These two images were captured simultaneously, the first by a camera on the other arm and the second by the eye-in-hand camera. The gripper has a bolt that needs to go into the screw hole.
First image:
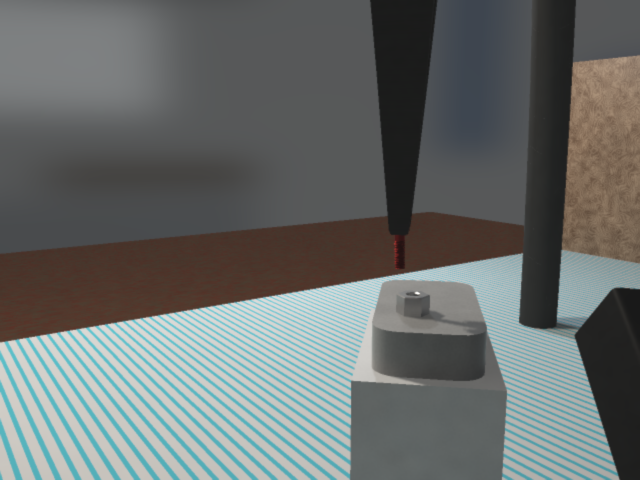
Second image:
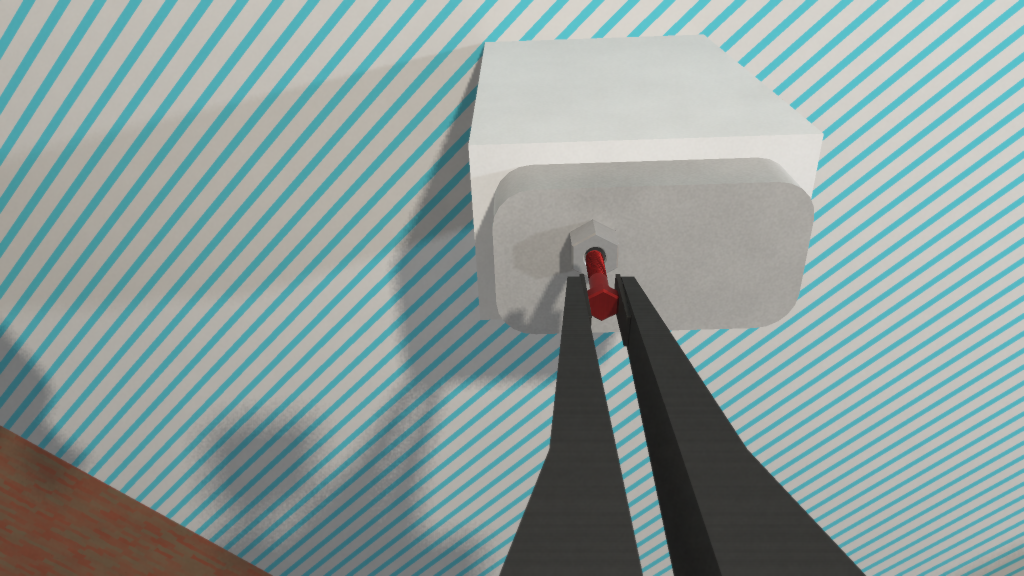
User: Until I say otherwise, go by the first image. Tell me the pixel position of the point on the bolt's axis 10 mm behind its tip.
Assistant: (399, 242)
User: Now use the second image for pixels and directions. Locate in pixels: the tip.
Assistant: (594, 258)
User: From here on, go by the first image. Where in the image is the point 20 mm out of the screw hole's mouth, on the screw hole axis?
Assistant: (414, 242)
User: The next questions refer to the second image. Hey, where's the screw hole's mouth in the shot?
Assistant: (595, 257)
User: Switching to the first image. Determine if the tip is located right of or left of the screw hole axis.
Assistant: left
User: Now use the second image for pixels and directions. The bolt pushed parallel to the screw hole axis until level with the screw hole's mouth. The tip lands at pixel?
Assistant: (589, 237)
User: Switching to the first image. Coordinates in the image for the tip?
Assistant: (399, 268)
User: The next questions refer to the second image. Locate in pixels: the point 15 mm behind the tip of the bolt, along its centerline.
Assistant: (600, 290)
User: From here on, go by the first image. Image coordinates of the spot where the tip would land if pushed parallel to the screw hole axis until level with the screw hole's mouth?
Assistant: (399, 294)
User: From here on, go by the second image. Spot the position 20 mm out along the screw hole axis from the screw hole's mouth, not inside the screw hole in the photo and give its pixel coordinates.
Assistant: (604, 301)
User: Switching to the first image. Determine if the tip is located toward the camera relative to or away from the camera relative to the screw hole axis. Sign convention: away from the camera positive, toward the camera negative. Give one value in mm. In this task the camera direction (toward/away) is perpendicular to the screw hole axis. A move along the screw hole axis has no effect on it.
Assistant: -1.3
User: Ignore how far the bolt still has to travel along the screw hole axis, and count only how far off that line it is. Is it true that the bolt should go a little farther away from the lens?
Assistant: Yes
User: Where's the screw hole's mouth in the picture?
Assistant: (413, 294)
